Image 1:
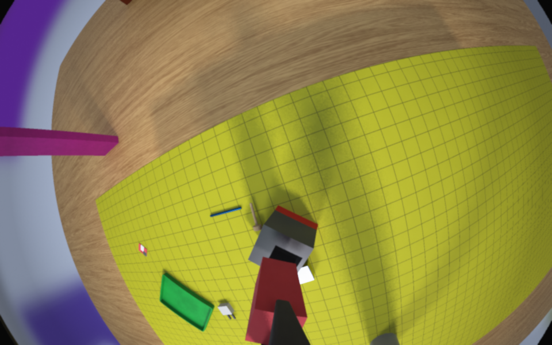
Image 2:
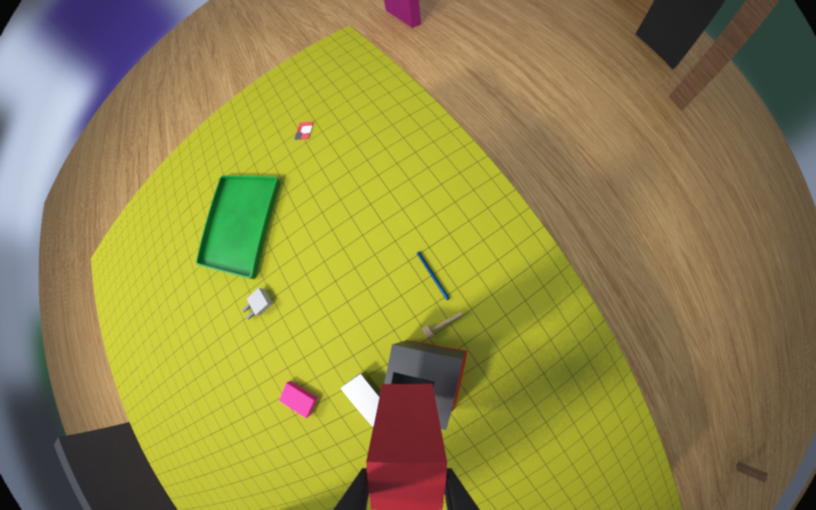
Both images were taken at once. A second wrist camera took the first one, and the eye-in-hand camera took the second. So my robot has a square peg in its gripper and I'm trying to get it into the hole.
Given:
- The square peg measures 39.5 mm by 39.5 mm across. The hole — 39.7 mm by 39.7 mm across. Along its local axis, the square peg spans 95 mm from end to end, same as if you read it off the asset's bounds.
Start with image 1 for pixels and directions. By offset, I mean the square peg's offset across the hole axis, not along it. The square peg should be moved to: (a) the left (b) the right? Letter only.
b

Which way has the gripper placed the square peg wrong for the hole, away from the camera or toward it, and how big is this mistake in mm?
Toward the camera, 6 mm.

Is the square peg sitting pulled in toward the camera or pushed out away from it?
Pulled in toward the camera, 6 mm.

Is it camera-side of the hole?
Yes.

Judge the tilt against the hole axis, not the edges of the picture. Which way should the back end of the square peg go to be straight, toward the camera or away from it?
Away from the camera, by 14°.

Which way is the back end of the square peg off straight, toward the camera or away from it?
Toward the camera, by 14°.

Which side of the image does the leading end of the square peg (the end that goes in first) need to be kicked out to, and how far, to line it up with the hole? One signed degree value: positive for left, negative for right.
-11°

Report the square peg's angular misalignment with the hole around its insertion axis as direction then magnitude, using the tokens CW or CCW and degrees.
CCW 10

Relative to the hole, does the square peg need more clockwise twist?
Yes.
